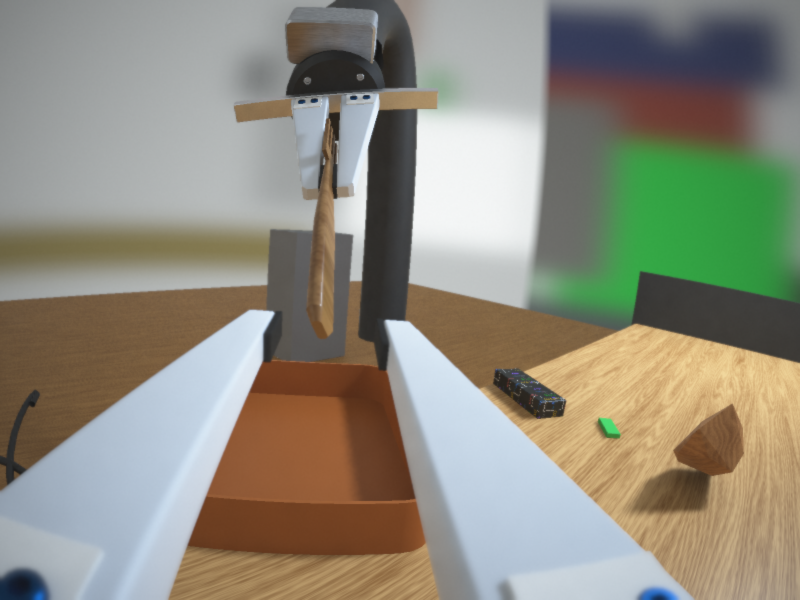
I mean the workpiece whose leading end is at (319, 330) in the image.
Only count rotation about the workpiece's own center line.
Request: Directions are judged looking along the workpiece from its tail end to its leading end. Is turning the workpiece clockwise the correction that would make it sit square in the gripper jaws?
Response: No
